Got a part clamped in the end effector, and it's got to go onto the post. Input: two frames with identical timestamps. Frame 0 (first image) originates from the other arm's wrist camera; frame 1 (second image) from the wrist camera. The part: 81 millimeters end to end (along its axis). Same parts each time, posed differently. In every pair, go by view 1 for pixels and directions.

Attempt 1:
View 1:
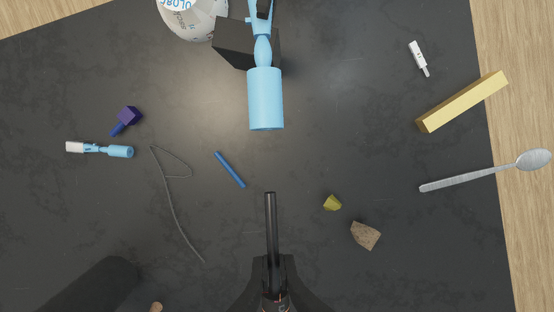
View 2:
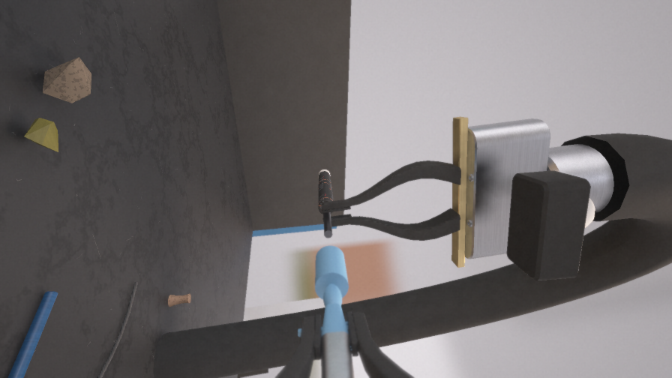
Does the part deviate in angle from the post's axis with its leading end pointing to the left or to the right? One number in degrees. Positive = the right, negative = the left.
0

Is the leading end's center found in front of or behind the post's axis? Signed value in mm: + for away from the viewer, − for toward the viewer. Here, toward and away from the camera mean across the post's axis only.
0

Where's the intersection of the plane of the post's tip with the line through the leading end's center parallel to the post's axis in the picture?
(270, 192)

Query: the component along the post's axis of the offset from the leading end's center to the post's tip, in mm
28

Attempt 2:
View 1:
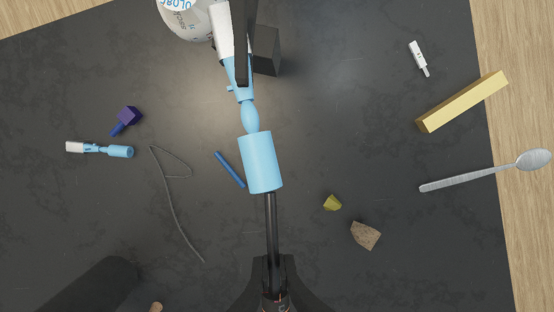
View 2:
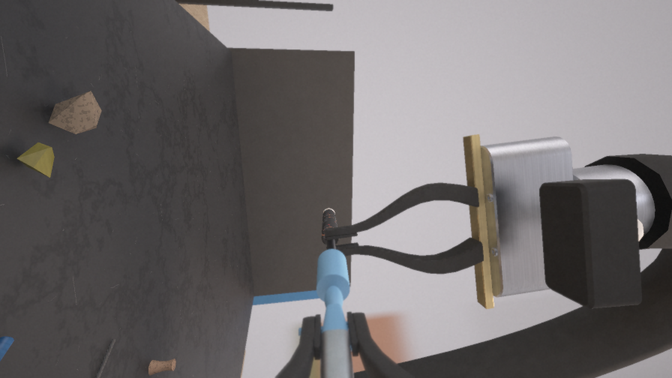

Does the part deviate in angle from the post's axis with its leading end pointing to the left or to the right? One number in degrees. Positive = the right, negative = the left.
10

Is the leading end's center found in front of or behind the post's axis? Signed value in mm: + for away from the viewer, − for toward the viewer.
0

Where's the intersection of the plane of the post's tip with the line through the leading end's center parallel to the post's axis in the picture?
(266, 192)

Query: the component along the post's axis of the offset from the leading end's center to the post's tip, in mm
1

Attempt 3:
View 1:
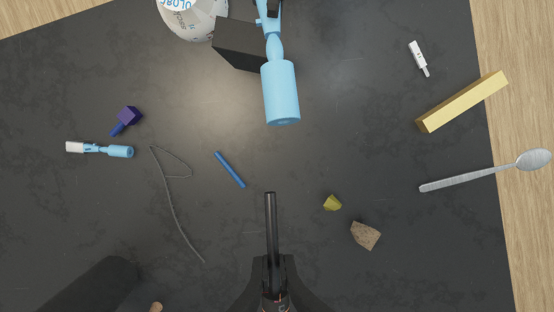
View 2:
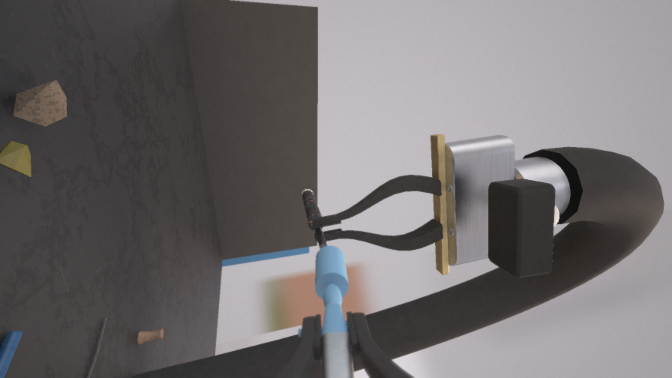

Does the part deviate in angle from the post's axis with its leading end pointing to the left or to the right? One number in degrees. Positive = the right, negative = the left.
4

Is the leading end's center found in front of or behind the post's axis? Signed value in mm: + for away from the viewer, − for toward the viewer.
0

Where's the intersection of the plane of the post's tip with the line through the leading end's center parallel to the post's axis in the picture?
(287, 191)

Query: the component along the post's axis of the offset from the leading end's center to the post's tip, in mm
31

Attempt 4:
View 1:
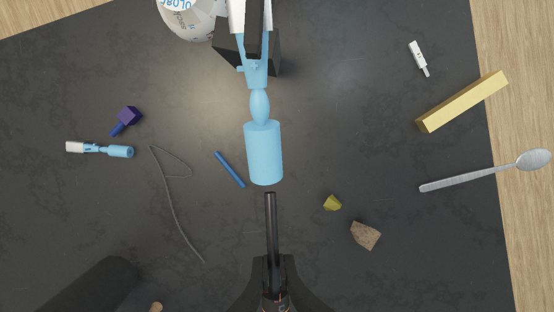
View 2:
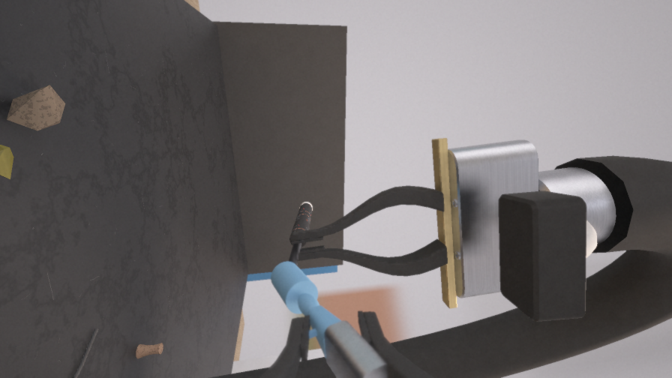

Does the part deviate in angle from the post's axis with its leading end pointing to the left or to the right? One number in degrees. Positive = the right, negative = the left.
2

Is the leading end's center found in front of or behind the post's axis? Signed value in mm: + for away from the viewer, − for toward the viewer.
3

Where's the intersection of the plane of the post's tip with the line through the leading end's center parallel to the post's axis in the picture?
(267, 191)

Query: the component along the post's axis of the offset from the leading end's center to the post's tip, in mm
7
